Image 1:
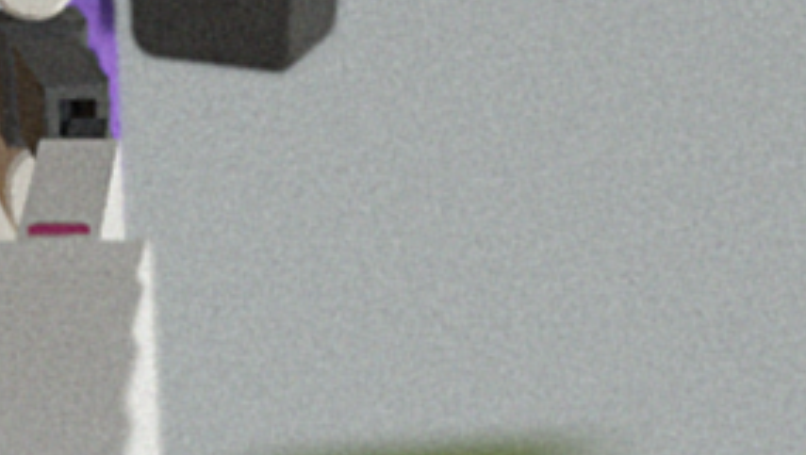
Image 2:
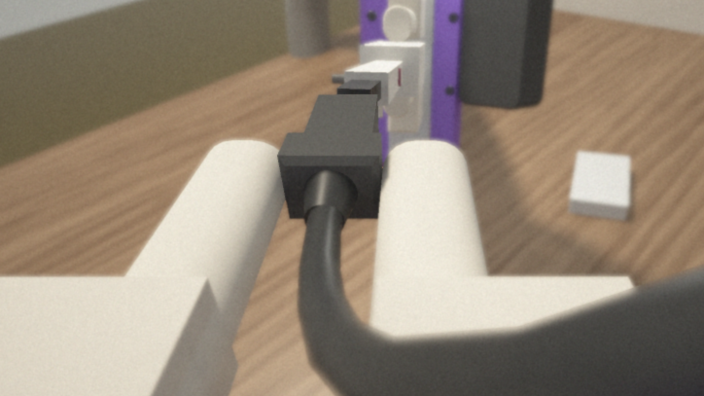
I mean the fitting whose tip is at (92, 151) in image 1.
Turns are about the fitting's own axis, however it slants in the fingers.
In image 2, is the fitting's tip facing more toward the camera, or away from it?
Toward
